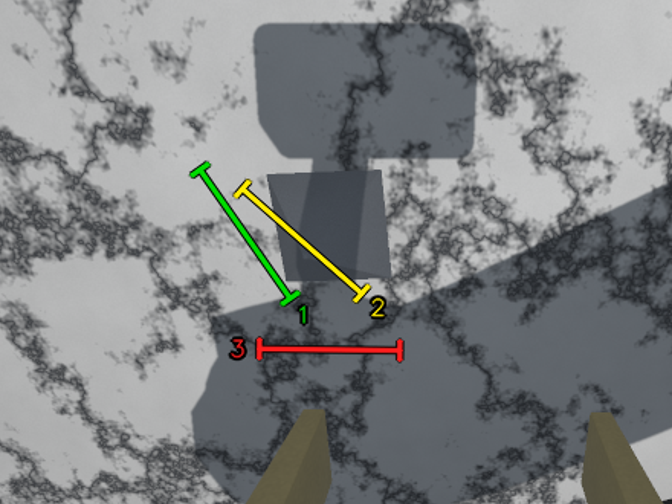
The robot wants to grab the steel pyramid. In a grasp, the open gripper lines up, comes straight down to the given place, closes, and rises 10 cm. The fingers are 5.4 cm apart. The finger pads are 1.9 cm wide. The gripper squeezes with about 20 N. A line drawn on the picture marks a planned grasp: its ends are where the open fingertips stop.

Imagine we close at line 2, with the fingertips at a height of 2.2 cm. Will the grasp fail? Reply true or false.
true
